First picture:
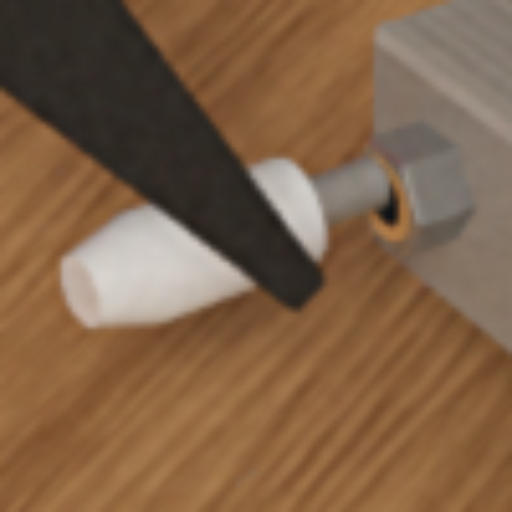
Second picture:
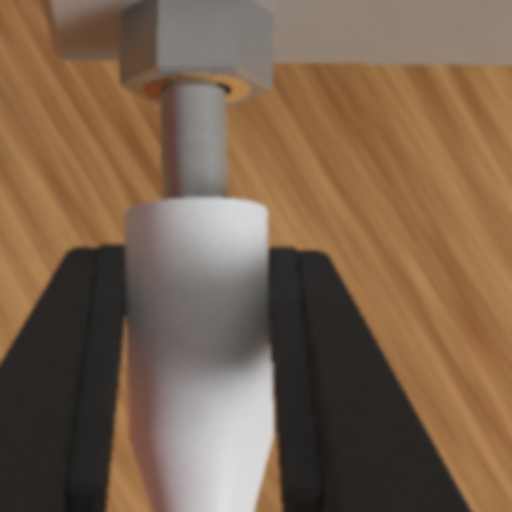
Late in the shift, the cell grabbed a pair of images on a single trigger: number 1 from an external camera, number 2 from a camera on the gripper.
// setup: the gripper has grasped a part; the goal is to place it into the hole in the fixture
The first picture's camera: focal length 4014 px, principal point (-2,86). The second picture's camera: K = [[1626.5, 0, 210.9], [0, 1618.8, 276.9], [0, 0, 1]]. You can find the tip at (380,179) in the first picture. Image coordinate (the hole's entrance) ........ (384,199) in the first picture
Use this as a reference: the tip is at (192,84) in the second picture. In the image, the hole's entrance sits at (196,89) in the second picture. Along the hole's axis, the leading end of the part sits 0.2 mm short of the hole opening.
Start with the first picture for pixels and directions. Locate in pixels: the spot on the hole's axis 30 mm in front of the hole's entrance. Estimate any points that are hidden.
(135,284)
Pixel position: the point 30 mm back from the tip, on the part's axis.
(136,270)
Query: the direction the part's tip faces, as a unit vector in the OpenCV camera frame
[0.86, -0.30, 0.41]
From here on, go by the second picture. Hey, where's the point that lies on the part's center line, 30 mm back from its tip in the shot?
(201,441)
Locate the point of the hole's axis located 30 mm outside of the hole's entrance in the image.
(195,441)
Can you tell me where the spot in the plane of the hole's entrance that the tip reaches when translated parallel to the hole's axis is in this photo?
(192,82)
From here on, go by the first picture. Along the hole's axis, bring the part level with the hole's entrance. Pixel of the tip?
(382,178)
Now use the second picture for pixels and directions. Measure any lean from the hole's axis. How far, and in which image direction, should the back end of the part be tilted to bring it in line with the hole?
2° to the left
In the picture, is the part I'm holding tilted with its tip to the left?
Yes
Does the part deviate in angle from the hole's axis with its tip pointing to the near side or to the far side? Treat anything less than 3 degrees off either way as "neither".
neither
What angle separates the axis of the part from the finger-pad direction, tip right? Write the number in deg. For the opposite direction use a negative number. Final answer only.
-2
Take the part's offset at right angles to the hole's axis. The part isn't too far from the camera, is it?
No, it isn't.
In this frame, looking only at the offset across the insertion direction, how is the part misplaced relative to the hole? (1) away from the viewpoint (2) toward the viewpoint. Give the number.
2
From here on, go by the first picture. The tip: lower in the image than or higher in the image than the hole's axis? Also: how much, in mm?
Higher, 2.1 mm
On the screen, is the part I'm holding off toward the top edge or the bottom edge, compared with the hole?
top
